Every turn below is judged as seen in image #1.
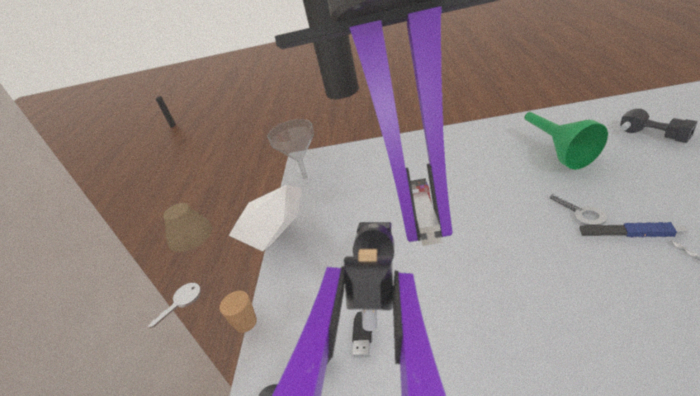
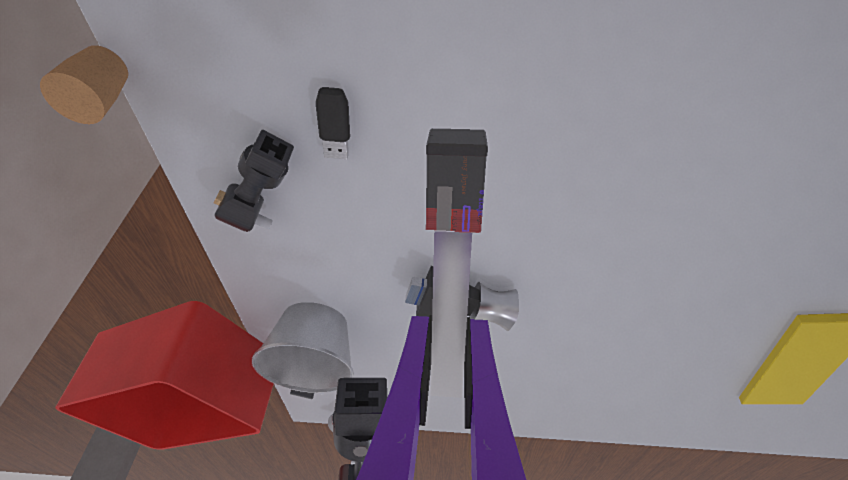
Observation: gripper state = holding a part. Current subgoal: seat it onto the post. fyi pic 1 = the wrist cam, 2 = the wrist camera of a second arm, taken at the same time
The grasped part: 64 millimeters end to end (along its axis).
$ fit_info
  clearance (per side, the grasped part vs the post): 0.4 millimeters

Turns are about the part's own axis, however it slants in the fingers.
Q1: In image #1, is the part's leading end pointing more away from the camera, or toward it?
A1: away
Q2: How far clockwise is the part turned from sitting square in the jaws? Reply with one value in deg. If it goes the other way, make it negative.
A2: -5.4
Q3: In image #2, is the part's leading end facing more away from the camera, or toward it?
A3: toward
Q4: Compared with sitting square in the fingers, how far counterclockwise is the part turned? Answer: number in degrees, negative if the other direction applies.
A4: 5.4
